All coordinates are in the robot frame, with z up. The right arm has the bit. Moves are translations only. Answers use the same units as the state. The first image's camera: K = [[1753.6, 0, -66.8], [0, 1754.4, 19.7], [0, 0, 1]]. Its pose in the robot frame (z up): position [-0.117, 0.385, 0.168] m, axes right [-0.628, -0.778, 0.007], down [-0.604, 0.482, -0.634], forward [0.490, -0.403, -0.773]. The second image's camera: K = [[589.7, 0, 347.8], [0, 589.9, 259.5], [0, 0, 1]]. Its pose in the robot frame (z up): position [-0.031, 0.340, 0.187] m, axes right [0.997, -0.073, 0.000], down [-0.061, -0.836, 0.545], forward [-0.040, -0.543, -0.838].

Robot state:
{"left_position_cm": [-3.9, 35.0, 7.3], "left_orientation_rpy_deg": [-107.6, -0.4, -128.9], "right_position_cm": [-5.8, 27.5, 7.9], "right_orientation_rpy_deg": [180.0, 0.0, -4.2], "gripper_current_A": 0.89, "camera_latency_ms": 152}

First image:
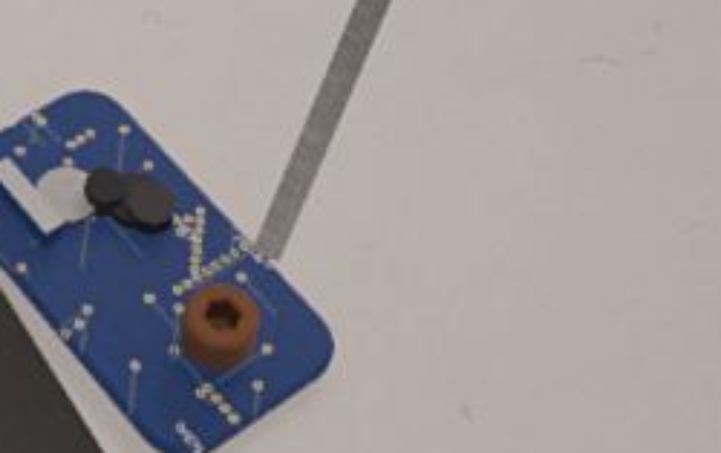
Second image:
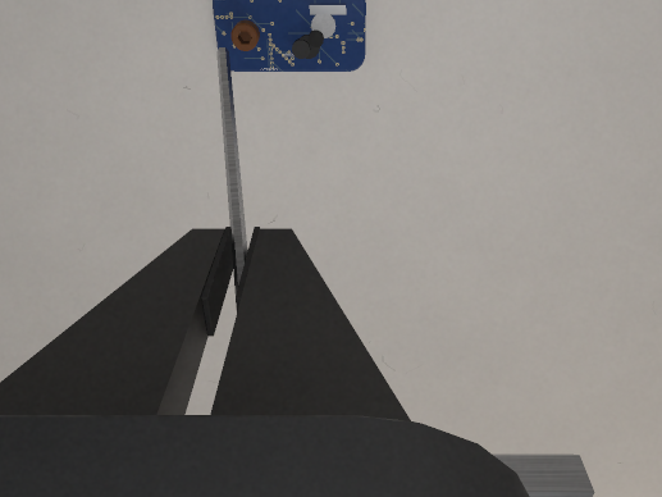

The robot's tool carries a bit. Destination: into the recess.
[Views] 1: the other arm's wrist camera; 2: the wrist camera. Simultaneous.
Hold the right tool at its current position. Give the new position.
[-5.8, 27.5, 7.9]
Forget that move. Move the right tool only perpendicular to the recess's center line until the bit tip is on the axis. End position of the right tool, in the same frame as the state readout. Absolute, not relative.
[-5.5, 27.5, 7.9]
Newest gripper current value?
0.89 A
